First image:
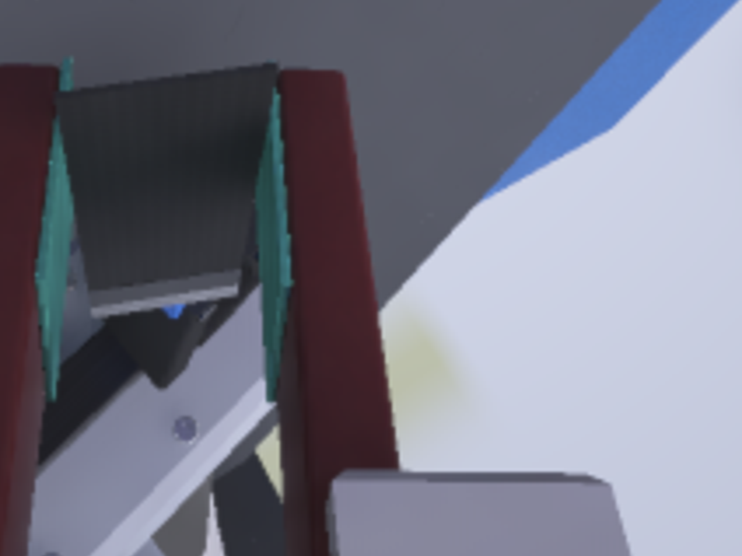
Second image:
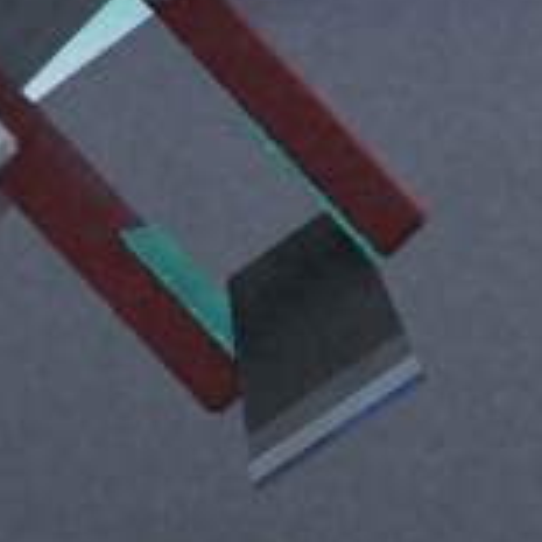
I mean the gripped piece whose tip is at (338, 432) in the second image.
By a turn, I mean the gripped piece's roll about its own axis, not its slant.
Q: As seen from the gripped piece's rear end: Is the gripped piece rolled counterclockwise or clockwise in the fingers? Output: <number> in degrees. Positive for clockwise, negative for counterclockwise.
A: -9

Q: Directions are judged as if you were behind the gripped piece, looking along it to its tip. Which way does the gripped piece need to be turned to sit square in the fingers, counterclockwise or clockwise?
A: clockwise

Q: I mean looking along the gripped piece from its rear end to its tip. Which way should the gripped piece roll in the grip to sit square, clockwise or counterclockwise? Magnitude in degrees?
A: 9 degrees clockwise

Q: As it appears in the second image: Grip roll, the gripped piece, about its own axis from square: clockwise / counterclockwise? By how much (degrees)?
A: 9 degrees clockwise
